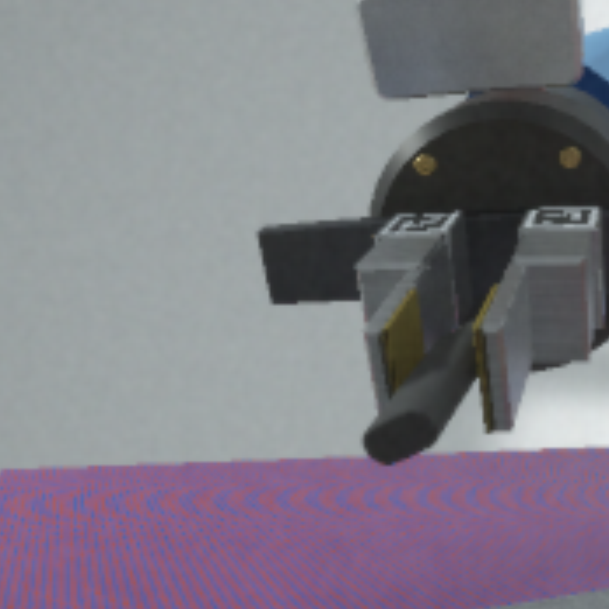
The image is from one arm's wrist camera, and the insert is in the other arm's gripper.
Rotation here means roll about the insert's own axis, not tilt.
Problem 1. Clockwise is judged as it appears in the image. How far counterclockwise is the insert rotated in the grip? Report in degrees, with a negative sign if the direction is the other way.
+29
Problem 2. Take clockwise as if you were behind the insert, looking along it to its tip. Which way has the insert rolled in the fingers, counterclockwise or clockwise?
Clockwise
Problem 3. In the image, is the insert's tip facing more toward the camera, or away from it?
Toward
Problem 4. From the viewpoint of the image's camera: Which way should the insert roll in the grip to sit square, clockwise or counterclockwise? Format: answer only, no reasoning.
Clockwise
